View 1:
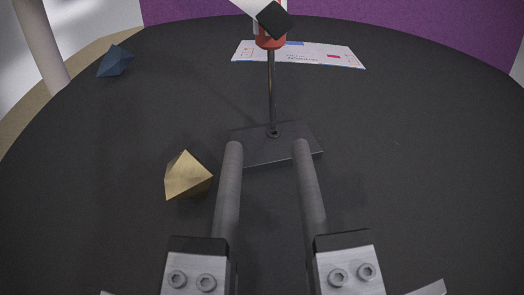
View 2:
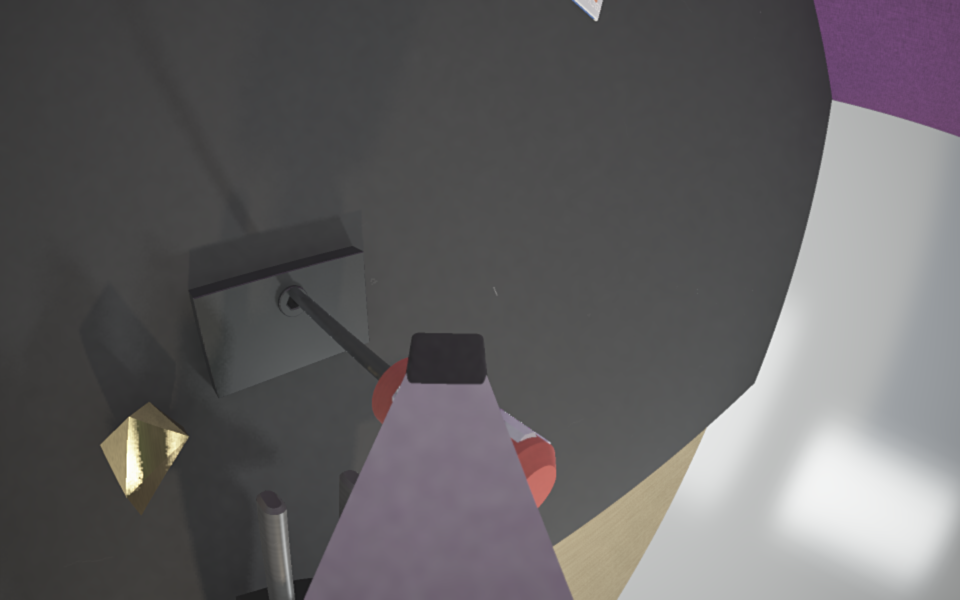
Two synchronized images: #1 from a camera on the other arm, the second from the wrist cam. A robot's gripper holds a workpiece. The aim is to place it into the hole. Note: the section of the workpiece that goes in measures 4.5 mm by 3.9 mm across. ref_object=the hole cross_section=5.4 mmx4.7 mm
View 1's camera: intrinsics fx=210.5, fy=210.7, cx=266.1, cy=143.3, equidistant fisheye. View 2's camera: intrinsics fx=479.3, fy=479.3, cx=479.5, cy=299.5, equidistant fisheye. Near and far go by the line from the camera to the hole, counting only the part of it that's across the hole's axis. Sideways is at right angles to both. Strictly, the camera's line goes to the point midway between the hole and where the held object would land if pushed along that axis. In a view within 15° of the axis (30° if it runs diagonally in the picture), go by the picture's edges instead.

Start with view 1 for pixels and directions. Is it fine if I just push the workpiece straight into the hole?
Not yet. Tilt the workpiece's back end 2° to the right, pivoting on its leading end. Roll it 6° clockwise, as seen from its back end. Shift the workpiece 0.9 mm to the right and 3.6 mm toward the viewer. Then slide it straight in.

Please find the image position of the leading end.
[272, 128]

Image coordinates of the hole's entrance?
[273, 132]

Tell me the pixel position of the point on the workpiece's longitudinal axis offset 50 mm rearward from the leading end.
[271, 69]

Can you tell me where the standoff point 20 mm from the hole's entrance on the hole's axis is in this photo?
[274, 110]

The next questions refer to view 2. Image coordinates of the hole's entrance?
[294, 302]

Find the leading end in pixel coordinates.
[294, 292]

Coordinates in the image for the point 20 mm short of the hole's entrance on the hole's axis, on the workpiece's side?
[320, 324]

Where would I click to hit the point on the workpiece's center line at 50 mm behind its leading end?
[366, 357]

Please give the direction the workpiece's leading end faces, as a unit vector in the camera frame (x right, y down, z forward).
[-0.66, -0.34, 0.67]

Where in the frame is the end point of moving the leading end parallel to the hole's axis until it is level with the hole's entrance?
[293, 291]

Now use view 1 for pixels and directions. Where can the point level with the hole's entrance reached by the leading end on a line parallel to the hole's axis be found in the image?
[272, 128]

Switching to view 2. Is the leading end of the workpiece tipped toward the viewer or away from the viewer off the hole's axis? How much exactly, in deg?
Away, 1°
